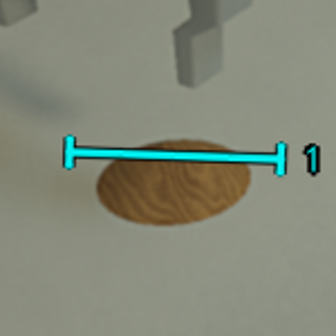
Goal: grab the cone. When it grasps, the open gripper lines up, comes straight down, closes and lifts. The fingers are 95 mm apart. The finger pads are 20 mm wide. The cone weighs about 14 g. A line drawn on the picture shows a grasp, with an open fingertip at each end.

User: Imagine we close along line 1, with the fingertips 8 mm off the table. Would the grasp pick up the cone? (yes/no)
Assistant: no
